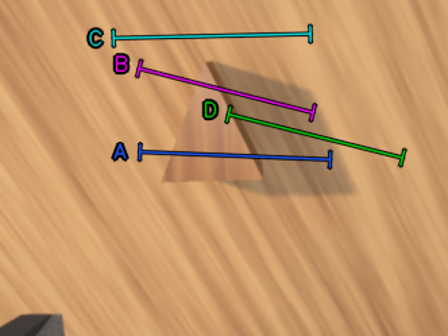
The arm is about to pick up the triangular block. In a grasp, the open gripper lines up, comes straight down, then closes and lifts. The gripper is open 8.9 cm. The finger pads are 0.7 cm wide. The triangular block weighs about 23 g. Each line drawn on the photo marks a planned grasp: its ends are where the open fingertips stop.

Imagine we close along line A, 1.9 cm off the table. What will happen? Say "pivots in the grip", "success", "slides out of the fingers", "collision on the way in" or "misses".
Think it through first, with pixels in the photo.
Open fingertips: (140, 151) and (330, 159)
Way in: clear.
The fingers overlap it by 1.3 cm from their tips.
Width at the pads: 4.2 cm
Once gripped, the pads press on it about 15° from head-on.
Weight: about 23 g
Center of mass: (213, 136), 0.8 cm horizontally from the middle of where it's gripped
The pads can hold that.
Answer: success
